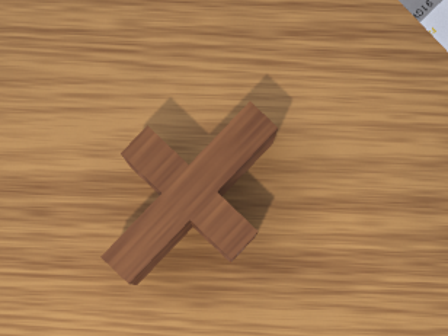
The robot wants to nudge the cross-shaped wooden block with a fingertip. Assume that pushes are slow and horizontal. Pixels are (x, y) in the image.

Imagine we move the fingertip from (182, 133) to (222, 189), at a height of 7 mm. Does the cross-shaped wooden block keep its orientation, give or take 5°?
No.
